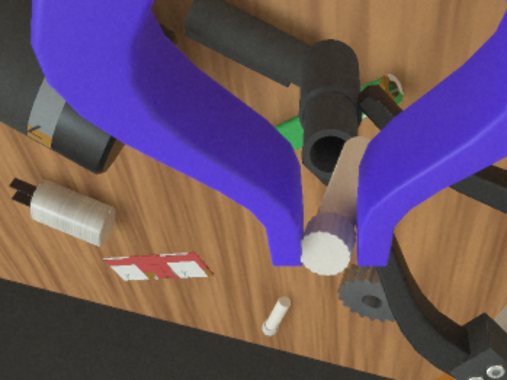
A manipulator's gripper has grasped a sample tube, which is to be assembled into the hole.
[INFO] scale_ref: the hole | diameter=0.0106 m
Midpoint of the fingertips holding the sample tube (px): (330, 239)
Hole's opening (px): (330, 154)
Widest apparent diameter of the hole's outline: 42 px
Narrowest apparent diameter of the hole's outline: 37 px
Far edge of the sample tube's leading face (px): (360, 164)
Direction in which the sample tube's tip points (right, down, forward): [0.20, -0.61, 0.76]
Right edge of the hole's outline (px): (351, 153)
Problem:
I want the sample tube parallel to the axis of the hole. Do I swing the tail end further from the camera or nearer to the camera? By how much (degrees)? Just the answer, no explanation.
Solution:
4° further
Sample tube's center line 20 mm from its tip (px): (345, 194)
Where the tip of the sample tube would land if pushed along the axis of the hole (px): (359, 127)
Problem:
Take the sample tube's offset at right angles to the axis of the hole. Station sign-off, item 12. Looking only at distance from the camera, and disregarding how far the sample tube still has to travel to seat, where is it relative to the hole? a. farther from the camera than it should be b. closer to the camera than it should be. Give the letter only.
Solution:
b
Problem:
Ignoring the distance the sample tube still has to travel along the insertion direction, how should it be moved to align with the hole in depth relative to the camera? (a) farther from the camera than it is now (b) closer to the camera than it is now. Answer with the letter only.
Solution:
a
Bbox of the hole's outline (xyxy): [309, 135, 351, 172]
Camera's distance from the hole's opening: 18.3 cm
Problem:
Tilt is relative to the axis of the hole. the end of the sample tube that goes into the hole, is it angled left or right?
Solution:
right
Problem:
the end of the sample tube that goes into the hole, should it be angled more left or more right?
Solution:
left
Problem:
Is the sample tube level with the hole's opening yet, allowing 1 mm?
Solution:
No
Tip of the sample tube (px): (360, 150)
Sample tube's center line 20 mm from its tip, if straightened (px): (363, 199)
